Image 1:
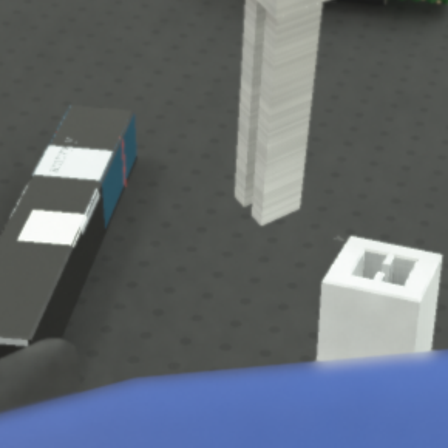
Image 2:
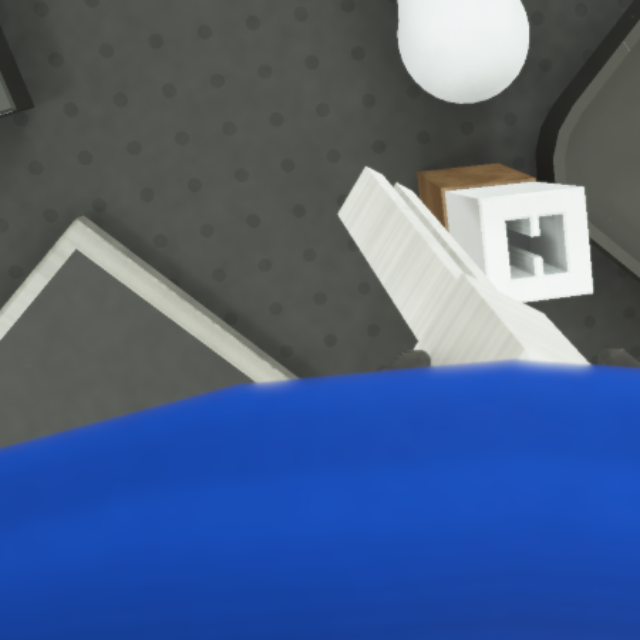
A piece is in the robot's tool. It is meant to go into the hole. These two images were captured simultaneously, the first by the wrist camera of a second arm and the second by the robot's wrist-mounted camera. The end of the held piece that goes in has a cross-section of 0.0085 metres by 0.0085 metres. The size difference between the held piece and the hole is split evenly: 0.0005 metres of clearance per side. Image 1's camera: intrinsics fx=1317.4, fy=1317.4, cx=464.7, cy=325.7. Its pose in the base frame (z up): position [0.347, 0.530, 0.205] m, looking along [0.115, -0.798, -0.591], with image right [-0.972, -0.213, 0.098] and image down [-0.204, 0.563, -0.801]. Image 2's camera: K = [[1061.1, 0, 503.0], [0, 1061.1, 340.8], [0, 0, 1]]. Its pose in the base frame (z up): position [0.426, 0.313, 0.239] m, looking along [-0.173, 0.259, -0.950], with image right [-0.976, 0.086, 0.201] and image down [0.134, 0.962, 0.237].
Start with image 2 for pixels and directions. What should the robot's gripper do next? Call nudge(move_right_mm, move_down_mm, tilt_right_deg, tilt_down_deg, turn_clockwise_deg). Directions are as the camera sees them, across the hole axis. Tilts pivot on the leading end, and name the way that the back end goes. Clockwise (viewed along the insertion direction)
nudge(25.9, 7.5, -9, -16, -36)
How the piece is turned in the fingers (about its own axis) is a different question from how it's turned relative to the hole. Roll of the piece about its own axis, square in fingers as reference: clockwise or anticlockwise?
clockwise
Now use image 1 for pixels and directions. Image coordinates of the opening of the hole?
[383, 266]
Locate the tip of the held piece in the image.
[267, 204]
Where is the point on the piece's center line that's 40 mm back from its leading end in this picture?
[281, 31]
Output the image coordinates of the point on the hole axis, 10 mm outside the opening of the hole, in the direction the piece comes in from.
[388, 216]
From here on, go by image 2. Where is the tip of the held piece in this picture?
[374, 201]
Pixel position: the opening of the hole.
[537, 247]
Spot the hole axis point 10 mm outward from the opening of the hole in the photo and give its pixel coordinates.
[552, 252]
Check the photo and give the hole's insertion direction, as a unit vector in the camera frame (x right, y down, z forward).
[-0.19, -0.17, 0.97]
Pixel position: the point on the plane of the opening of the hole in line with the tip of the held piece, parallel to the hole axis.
[373, 201]
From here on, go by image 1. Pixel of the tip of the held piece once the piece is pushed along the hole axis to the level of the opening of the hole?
[266, 214]
